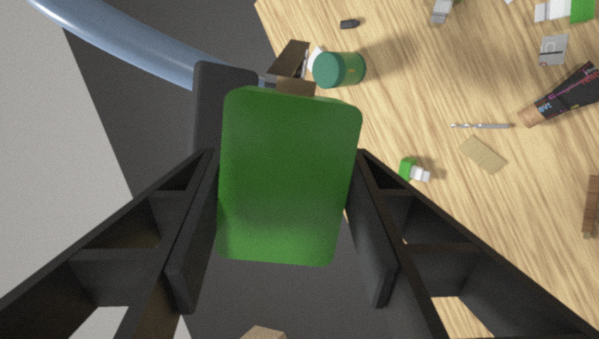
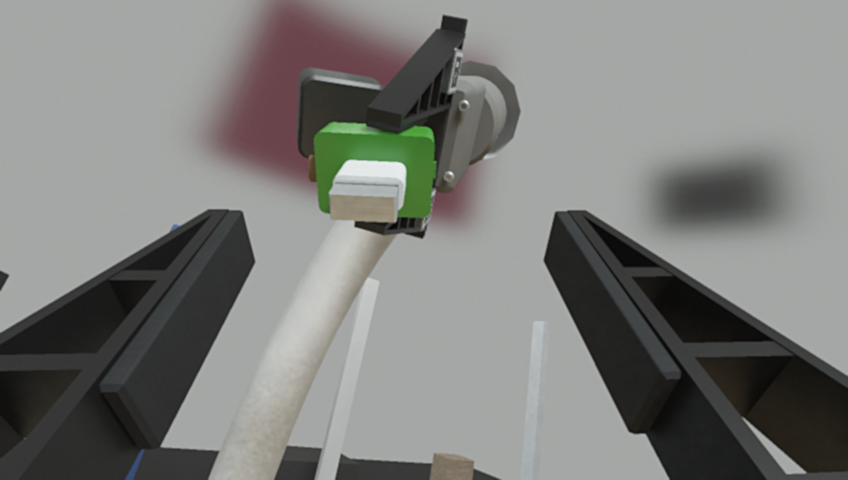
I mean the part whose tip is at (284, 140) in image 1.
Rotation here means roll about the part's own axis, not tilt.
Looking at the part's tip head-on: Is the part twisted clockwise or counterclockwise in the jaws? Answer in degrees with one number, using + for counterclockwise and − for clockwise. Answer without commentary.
+7

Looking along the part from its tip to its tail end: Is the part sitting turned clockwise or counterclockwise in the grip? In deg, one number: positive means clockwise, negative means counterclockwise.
-7
